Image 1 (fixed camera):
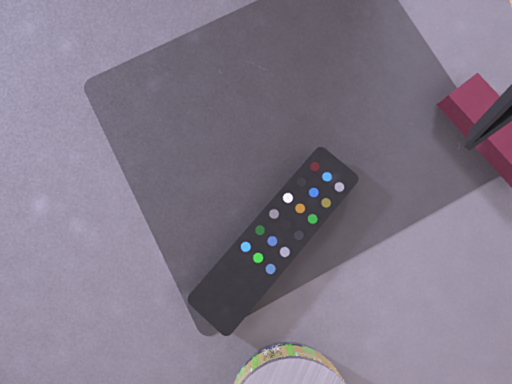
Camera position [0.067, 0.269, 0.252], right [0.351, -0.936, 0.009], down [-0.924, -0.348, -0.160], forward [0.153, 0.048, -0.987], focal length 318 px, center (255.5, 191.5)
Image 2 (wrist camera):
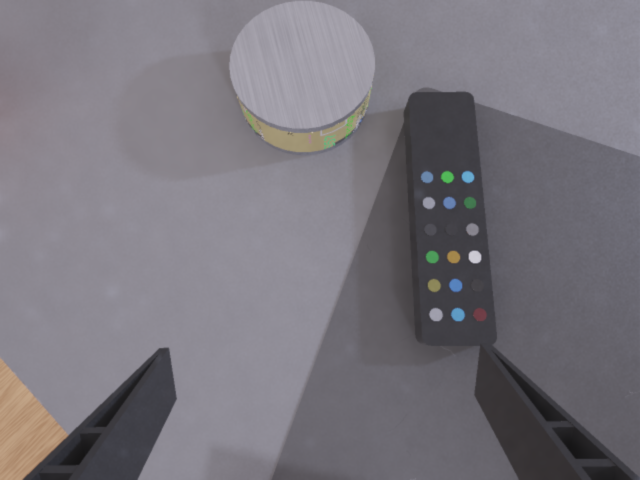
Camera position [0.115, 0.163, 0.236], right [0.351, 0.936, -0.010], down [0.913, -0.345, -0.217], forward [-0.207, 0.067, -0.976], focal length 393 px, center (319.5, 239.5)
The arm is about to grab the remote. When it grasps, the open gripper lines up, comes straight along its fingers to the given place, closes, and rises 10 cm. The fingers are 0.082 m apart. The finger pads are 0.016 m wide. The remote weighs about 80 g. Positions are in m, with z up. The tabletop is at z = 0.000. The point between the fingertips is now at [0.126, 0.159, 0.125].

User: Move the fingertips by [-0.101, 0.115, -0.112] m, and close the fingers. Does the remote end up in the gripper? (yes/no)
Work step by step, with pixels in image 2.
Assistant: Open fingertips: [374, 125] and [506, 123]
Their height above the table: 0.013 m
Way in: clear.
The fingers overlap it by 0.009 m from their tips.
Width at the pads: 0.040 m
Once gripped, the pads press on it head-on.
Weight: about 80 g
Center of mass: [445, 213]
The pads can hold that.
Answer: yes

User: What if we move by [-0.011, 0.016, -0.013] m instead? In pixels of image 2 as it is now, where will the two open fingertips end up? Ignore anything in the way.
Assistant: [229, 315] and [493, 311]

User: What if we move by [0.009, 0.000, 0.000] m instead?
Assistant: [182, 409] and [492, 404]
